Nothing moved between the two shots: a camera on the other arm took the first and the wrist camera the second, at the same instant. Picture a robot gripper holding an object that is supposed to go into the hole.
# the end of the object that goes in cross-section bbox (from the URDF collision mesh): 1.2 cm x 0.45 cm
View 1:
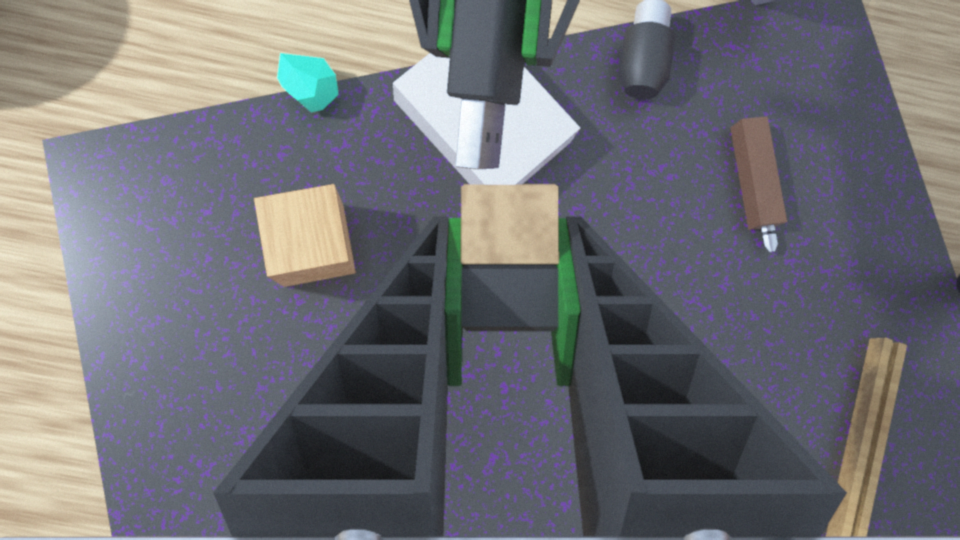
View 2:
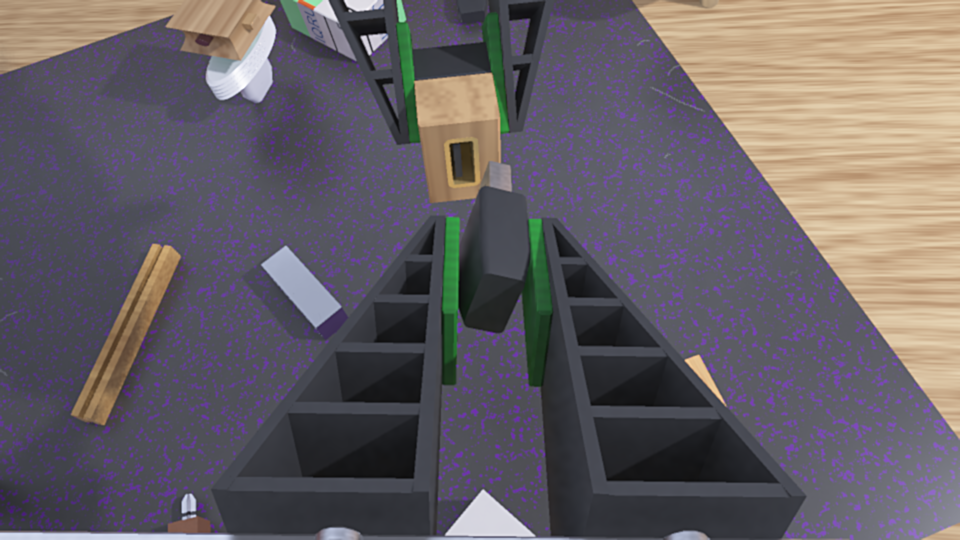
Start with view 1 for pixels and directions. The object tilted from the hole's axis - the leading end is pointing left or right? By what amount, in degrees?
Left, 5.9°
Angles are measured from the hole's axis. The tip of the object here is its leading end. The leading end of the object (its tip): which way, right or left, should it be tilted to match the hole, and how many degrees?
Right, 5.9°
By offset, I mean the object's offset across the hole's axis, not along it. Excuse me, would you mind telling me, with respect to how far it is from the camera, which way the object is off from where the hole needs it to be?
Too far from the camera
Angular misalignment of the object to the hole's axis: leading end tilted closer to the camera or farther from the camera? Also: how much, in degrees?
Farther, 13.4°
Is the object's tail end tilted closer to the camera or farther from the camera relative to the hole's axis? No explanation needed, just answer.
Closer
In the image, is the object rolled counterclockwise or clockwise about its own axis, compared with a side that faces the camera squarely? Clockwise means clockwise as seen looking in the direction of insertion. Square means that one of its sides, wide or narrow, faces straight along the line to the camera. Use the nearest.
Clockwise
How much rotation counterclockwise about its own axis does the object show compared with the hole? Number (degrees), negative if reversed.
-19.3
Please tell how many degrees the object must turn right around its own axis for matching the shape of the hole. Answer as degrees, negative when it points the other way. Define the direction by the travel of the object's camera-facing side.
19.3
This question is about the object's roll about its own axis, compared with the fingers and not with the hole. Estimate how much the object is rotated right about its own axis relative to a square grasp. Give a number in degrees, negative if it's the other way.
-14.6
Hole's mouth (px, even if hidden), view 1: [506, 194]
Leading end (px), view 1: [478, 167]
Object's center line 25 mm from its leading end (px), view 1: [491, 26]
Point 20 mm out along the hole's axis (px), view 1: [506, 84]
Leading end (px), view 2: [490, 186]
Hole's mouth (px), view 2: [462, 163]
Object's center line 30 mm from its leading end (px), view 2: [493, 287]
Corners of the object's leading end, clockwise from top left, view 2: [488, 159], [510, 165], [492, 211], [472, 206]
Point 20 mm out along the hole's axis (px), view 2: [473, 240]
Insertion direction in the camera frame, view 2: [-0.11, -0.80, 0.59]
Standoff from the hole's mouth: 5 mm
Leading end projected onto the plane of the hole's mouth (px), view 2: [487, 167]
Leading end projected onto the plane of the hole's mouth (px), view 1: [478, 196]
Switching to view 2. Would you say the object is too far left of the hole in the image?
No
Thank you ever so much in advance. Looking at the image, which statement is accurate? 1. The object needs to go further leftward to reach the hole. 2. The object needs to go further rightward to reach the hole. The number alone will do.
1
